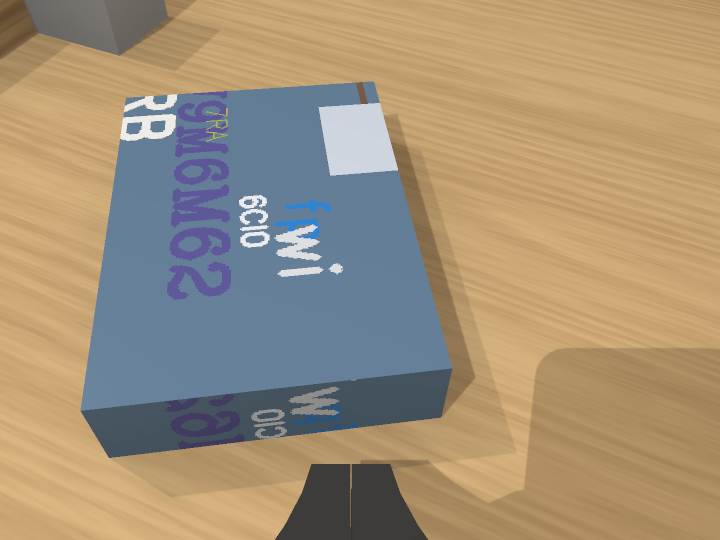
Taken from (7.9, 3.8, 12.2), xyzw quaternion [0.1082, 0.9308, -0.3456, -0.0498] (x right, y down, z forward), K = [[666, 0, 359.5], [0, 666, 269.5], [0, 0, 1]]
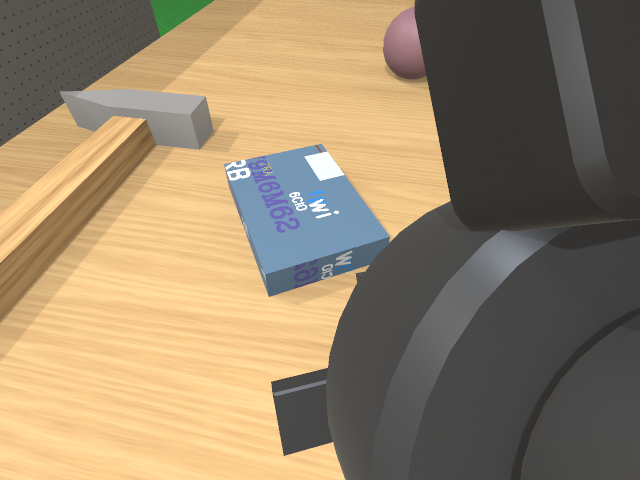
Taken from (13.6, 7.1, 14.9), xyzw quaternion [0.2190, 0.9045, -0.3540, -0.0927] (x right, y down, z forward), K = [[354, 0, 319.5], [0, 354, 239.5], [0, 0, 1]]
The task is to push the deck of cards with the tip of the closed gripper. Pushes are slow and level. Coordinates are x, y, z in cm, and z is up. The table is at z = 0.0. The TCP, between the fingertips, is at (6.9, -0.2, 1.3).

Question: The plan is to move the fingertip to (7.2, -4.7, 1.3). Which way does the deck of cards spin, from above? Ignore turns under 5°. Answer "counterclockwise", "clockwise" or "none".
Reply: none

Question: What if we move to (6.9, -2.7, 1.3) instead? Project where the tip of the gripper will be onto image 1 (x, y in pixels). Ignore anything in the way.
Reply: (320, 383)

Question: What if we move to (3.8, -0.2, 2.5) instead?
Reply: (539, 436)

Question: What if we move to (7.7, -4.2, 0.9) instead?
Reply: (269, 341)
